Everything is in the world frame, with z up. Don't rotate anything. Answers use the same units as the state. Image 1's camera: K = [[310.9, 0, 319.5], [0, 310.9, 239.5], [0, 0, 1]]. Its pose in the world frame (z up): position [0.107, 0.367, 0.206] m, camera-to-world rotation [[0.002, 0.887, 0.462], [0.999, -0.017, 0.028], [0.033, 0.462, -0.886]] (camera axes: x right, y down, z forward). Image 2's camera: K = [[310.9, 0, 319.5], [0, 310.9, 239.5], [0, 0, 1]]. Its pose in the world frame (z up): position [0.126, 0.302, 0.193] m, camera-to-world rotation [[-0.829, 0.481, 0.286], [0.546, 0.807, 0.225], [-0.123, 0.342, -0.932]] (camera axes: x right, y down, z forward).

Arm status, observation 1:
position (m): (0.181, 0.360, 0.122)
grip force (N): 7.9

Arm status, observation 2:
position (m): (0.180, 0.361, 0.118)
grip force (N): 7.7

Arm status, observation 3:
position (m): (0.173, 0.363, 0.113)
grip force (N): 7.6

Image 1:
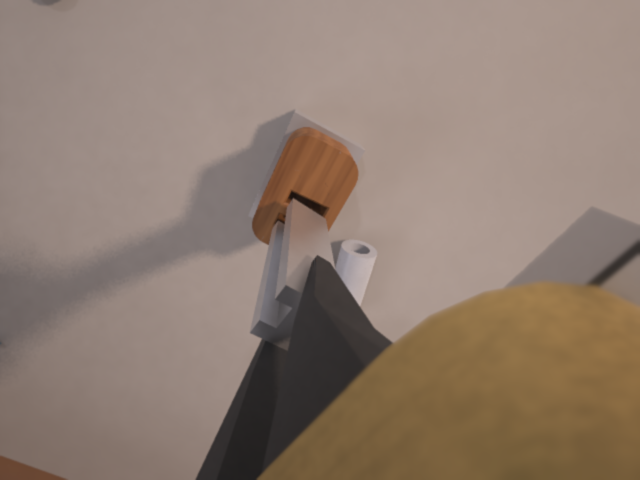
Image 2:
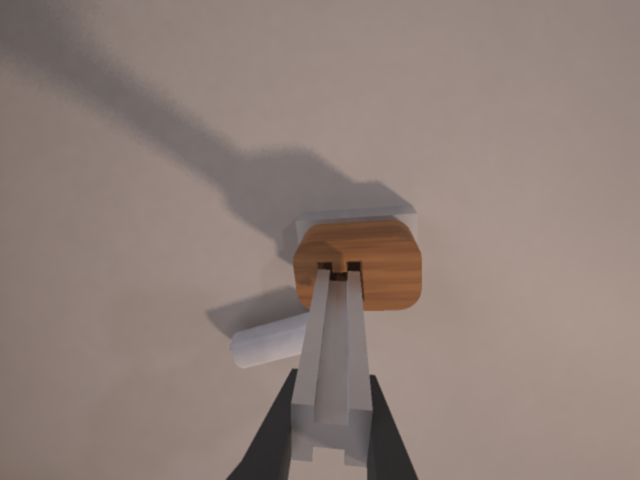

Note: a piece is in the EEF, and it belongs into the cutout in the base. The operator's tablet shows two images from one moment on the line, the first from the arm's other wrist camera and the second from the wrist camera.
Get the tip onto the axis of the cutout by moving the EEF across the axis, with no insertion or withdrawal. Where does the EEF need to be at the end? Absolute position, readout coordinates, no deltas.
(0.173, 0.364, 0.113)
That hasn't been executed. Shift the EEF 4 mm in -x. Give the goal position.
(0.169, 0.363, 0.113)
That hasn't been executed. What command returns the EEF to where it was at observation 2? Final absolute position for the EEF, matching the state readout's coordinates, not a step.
(0.180, 0.361, 0.118)
